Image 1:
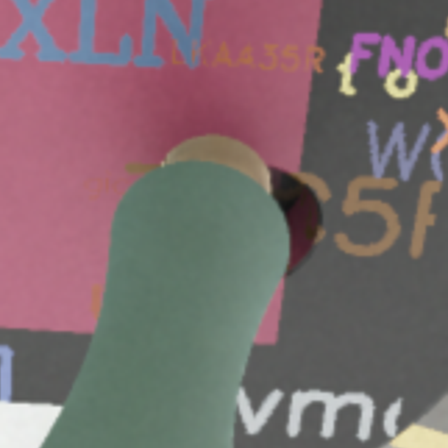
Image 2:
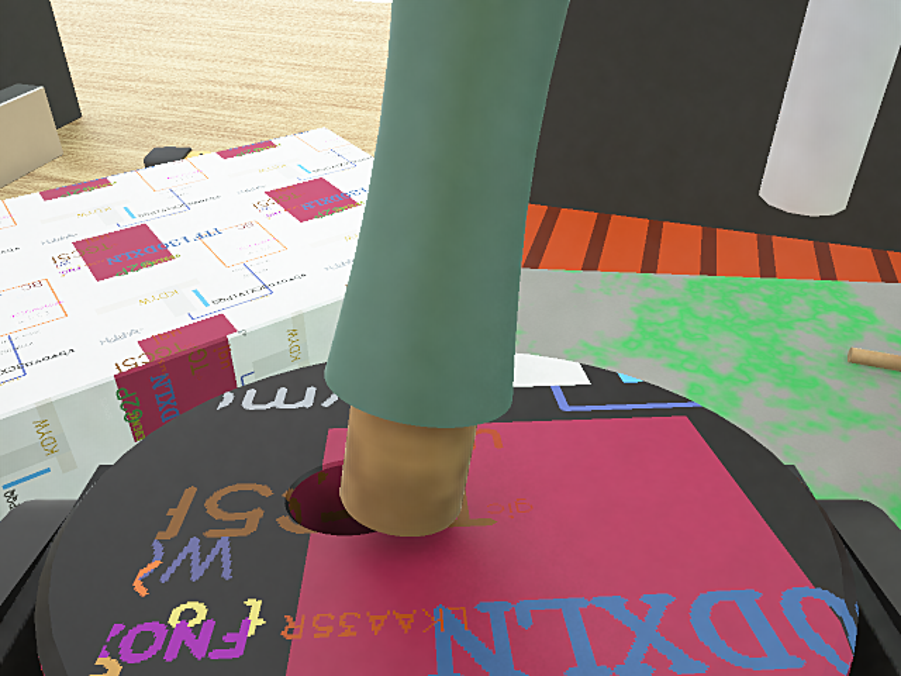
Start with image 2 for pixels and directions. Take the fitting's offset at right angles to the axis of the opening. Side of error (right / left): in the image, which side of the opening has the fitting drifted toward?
Right

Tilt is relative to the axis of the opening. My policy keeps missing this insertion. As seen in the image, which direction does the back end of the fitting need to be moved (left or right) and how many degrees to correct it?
Left, 10 degrees

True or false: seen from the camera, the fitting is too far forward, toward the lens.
True
